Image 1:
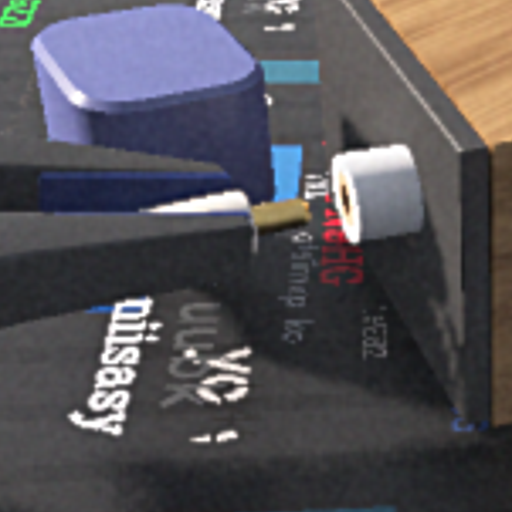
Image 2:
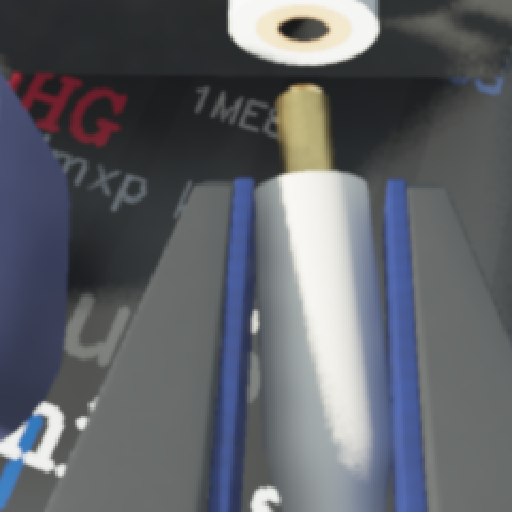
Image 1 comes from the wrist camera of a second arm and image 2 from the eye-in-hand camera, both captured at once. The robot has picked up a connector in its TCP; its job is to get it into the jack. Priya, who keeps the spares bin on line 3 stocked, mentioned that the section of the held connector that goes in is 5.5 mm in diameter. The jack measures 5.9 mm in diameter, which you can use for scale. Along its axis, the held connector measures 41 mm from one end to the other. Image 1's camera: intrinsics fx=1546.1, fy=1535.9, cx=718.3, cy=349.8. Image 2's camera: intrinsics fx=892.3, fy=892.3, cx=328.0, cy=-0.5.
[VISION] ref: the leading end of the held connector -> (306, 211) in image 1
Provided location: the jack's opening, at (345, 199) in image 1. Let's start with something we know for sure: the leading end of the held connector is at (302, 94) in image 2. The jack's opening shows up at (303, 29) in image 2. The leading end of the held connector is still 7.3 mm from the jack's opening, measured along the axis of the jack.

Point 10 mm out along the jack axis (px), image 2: (301, 112)
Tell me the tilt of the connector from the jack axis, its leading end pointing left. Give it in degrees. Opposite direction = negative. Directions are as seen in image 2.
5
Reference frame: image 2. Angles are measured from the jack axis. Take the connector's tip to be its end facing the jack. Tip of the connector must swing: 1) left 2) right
2
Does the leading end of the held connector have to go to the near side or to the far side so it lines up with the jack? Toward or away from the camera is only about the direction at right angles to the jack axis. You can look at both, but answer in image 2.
Near side
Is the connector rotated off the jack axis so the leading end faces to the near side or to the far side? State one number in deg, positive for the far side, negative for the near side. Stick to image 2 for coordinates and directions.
1
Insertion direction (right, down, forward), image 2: [0.01, -0.85, 0.53]
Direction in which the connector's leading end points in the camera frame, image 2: [-0.09, -0.84, 0.53]
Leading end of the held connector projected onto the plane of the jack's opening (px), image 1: (345, 204)
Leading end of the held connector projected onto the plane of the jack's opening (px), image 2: (303, 34)
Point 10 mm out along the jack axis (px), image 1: (290, 208)
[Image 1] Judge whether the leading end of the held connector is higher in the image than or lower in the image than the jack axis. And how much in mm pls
1.0 mm lower
